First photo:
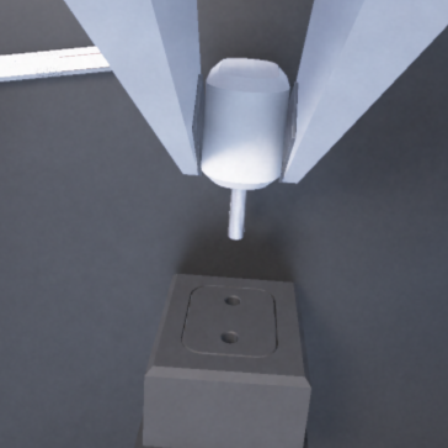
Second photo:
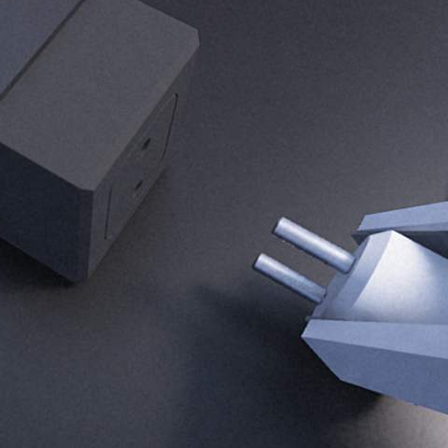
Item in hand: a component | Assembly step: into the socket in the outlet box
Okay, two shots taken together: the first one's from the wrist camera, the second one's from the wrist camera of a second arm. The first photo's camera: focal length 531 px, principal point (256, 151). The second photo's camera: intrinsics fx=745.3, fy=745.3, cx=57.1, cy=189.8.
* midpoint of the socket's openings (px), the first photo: (231, 317)
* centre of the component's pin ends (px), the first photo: (236, 222)
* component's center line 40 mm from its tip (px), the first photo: (247, 90)
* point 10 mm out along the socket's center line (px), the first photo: (233, 289)
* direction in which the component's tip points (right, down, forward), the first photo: [-0.08, 0.95, 0.31]
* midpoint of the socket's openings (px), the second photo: (140, 170)
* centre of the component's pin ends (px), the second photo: (264, 243)
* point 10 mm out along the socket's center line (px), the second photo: (178, 192)
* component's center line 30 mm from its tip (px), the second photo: (395, 315)
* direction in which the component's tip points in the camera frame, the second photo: [-0.83, -0.48, 0.27]
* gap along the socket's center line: 32 mm
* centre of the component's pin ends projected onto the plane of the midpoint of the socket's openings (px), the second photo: (140, 173)
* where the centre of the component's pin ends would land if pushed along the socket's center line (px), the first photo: (229, 313)
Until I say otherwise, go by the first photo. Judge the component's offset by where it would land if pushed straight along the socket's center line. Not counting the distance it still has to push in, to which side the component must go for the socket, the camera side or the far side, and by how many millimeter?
To the camera side, 2 mm.
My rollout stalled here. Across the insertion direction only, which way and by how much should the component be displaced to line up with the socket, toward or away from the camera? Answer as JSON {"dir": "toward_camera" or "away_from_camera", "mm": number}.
{"dir": "toward_camera", "mm": 2}
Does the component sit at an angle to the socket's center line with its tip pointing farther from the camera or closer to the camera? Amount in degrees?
0°
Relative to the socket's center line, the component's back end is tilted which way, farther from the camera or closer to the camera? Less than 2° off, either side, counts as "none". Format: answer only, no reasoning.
none
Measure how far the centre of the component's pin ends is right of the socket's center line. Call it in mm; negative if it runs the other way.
-1
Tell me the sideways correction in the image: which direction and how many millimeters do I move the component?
Right, 1 mm
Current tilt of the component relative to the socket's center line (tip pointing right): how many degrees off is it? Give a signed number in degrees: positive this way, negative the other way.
0
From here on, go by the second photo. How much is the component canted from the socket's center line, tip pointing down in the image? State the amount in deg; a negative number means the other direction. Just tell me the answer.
0
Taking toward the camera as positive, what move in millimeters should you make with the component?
2 mm
